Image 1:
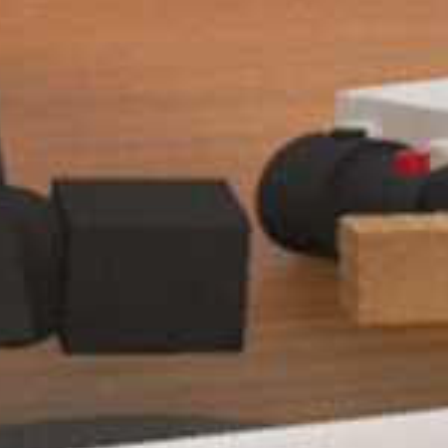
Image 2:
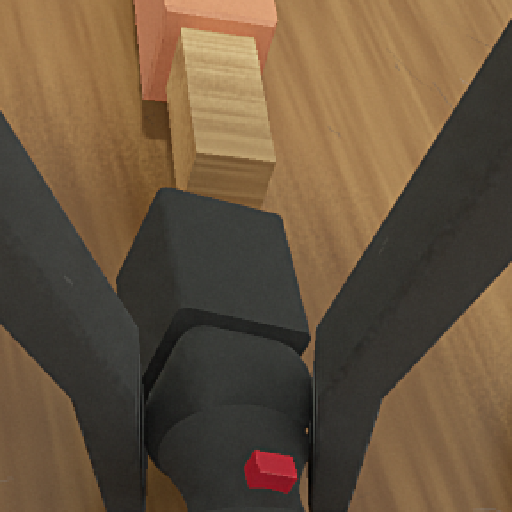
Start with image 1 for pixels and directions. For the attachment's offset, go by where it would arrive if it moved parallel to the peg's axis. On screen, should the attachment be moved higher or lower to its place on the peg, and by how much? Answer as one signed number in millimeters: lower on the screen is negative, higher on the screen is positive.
-1.1 mm
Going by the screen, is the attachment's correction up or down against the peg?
The correction is down on the screen.
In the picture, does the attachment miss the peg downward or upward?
It misses upward in the picture.
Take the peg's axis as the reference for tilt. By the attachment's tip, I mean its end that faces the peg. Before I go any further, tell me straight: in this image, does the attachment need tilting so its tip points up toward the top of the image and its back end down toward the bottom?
Yes
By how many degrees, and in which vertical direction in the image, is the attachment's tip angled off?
2° down
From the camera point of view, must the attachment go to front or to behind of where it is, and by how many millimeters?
To front, 4.8 mm
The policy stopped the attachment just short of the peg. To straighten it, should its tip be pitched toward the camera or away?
Its tip should be pitched toward the camera.
